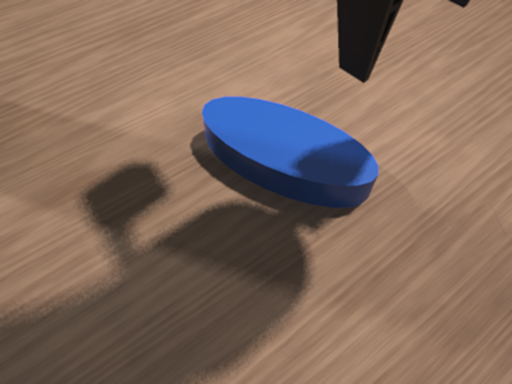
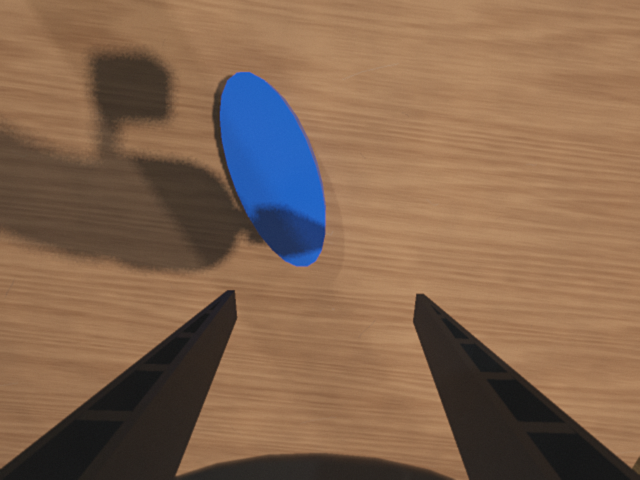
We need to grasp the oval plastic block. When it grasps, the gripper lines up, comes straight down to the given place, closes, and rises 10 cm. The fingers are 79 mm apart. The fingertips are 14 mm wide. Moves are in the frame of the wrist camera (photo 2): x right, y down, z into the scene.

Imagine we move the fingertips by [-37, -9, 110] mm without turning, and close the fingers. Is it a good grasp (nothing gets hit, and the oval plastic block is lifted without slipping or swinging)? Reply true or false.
false
